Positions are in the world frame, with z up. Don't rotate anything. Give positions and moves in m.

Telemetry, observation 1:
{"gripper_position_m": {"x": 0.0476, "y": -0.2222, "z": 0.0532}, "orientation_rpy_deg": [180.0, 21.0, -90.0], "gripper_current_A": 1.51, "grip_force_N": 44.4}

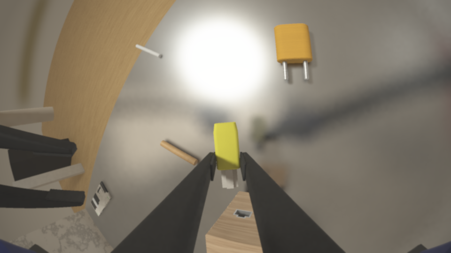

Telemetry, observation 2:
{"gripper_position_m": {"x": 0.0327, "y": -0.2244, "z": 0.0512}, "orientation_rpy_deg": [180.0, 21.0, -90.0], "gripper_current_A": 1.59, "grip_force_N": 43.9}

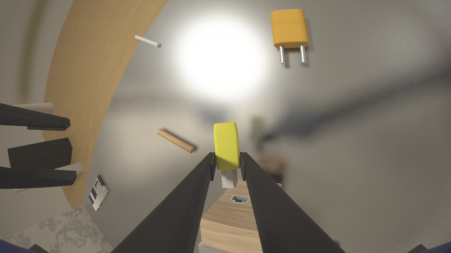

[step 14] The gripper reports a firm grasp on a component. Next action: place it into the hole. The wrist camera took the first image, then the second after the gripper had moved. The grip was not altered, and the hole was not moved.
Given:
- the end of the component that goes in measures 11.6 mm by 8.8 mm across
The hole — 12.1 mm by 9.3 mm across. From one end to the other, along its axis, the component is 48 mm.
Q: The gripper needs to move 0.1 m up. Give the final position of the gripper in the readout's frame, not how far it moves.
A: {"x": 0.0327, "y": -0.2244, "z": 0.1512}
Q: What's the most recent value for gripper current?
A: 1.59 A
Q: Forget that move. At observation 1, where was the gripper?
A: {"x": 0.0476, "y": -0.2222, "z": 0.0532}
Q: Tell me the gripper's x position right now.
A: 0.0327 m
